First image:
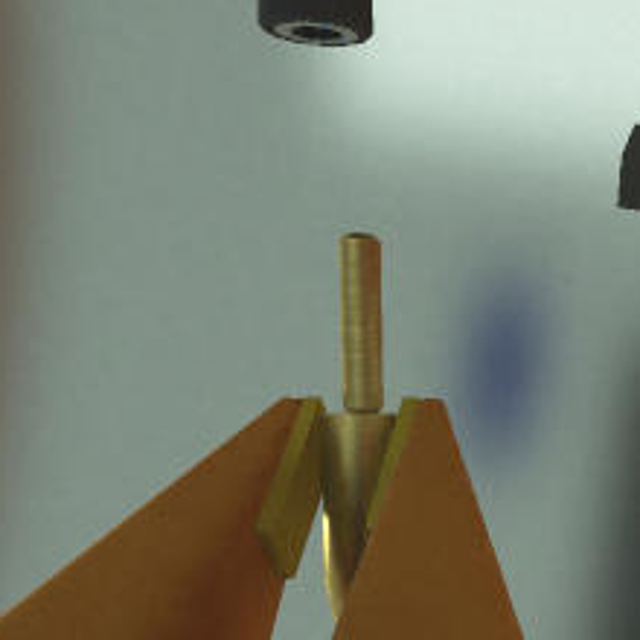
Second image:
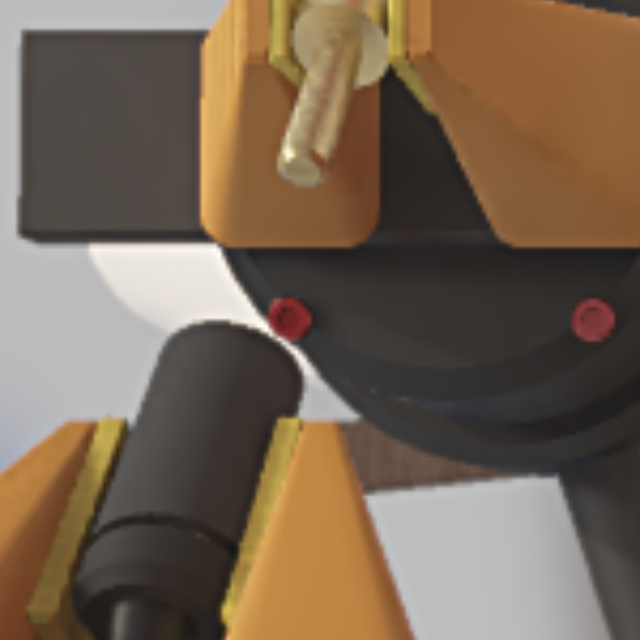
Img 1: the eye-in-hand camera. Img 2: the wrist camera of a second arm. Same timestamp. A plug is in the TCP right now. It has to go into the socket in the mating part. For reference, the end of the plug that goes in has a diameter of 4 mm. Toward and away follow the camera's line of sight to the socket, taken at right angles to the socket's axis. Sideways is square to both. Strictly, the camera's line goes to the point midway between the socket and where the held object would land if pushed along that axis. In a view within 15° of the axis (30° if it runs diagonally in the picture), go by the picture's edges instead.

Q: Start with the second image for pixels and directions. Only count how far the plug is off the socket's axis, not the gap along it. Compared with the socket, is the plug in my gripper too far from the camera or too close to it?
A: It's too close to the camera.

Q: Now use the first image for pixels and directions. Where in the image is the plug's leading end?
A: [359, 234]

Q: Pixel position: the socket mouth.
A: [316, 33]

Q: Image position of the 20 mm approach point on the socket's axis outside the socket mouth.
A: [321, 245]

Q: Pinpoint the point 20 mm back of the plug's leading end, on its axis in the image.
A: [363, 432]

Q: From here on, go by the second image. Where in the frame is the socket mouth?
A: [233, 370]

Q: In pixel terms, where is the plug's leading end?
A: [301, 171]

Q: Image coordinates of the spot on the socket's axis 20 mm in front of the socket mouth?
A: [286, 203]

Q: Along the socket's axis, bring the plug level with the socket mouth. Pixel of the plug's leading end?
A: [253, 326]

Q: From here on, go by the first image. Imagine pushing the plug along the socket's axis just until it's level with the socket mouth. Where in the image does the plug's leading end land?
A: [355, 45]

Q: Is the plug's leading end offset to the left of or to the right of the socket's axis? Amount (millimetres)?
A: Right, 3.6 mm

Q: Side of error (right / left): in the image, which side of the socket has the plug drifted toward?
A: Right
